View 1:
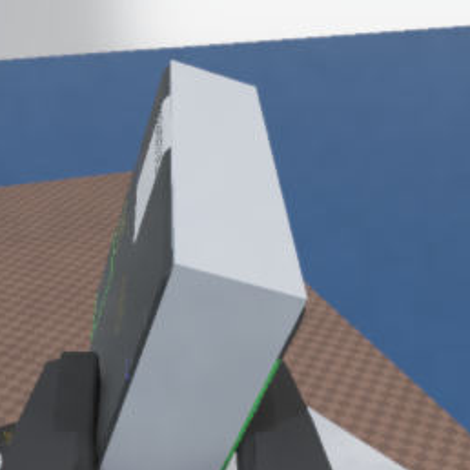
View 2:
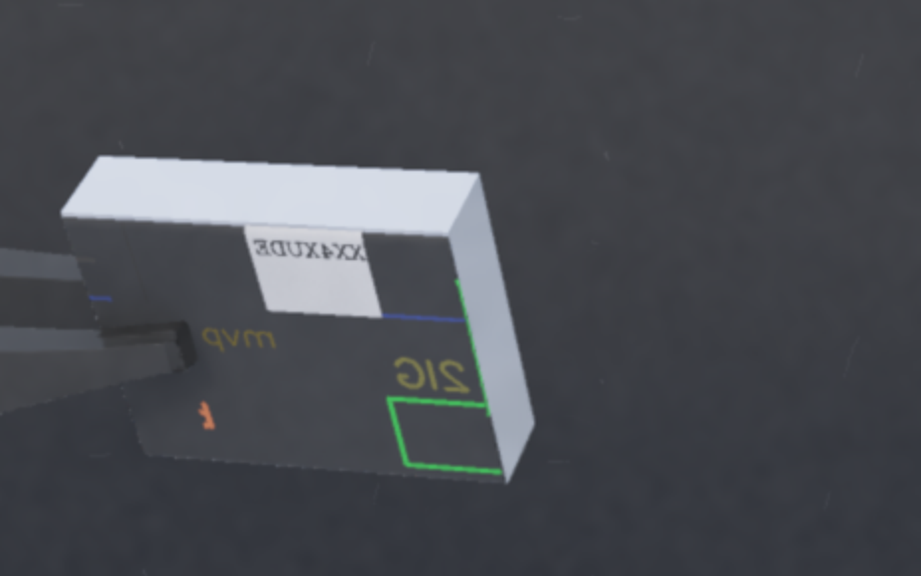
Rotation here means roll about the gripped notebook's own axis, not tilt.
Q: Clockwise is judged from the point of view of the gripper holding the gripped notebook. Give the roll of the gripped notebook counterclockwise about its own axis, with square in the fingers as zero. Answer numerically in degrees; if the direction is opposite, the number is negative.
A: -17
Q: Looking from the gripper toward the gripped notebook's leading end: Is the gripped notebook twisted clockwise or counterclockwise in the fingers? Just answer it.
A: Clockwise
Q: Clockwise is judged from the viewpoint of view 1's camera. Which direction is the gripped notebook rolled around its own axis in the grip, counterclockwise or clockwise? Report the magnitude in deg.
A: 17° clockwise
